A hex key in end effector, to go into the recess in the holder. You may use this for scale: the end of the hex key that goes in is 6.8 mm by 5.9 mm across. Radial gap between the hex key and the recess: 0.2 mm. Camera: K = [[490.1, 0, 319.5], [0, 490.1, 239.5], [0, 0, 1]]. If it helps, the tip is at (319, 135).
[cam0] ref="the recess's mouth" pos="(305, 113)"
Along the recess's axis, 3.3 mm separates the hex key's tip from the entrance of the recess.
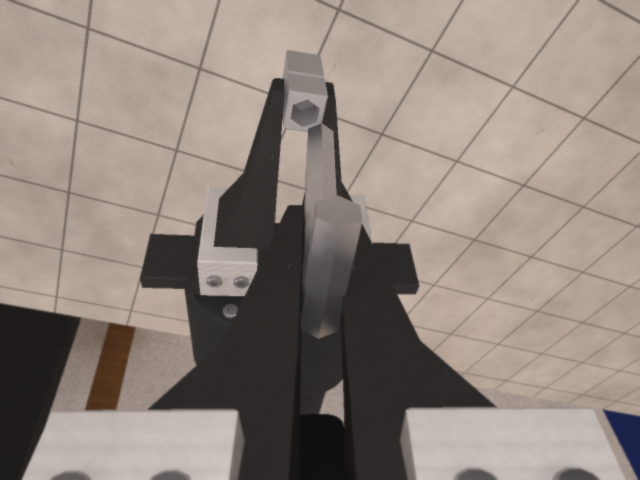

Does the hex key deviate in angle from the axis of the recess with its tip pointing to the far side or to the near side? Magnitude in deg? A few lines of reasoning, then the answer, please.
Tip at (319, 135)
50 mm back along its center line: (321, 293)
If it were straight, that would be at (343, 303)
The difference has a component of 11.5 px to the near side
At about 4.01 px/mm, that's 11.5 / 4.01 = 2.9 mm
Its tail end leans asin(2.9 / 50) = 3° that way, so its tip points to the far side
Answer: Far side, 3°
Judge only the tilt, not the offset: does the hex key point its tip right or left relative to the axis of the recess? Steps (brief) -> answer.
Tip at (319, 135)
50 mm back along its center line: (321, 293)
If it were straight, that would be at (343, 303)
The difference has a component of 20.8 px left
At about 6.32 px/mm, that's 20.8 / 6.32 = 3.3 mm
Its tail end leans asin(3.3 / 50) = 4° that way, so its tip points right
Answer: Right
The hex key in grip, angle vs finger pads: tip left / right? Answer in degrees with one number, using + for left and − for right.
0
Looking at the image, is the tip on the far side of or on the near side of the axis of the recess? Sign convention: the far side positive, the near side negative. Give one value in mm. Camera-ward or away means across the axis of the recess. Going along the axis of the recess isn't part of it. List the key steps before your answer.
Tip at (319, 135), recess at (305, 113)
Gap along the axis ≈ 3.3 mm
Pushed straight in, it lands at (318, 128)
Its miss has a component of 16.3 px to the far side
Scale that way ≈ 3.77 px/mm
Offset = 16.3 / 3.77 = 4.3 mm
Answer: 4.3
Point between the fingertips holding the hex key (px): (320, 216)
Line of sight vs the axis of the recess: 29°
